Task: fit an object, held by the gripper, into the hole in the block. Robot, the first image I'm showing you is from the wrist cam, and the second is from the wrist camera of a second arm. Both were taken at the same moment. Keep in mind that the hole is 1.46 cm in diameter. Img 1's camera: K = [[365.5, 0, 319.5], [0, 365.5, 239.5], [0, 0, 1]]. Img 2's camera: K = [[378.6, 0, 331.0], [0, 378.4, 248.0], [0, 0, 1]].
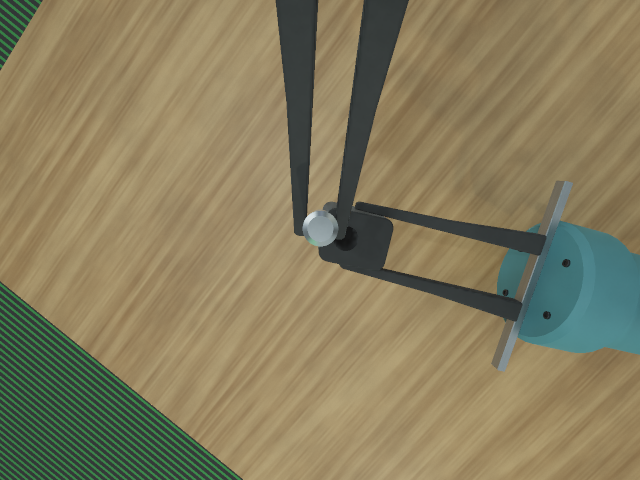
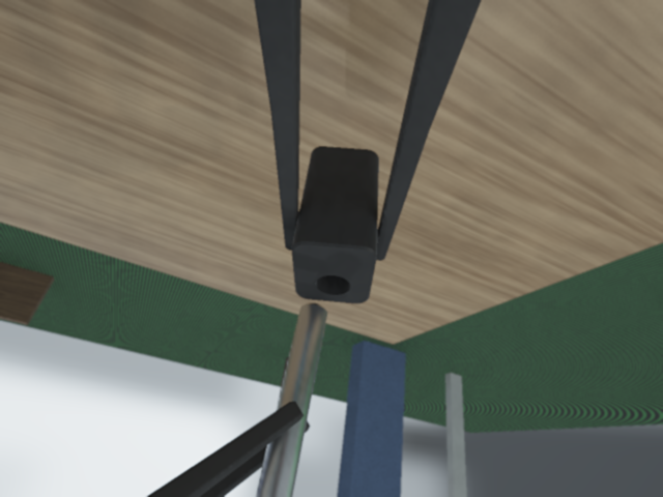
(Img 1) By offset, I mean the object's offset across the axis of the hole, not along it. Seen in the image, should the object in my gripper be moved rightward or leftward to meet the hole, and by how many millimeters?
Rightward, 15 mm
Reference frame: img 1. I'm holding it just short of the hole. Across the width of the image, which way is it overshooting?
To the left.
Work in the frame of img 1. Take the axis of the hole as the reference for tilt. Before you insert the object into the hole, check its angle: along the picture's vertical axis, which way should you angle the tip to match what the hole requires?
Up
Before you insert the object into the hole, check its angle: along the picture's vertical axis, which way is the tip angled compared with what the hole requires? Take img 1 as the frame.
Down
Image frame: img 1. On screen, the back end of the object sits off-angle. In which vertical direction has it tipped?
Up
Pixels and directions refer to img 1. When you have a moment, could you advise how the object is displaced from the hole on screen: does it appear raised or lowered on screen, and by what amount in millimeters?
Raised, 11 mm
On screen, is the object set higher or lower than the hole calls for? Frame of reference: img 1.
higher
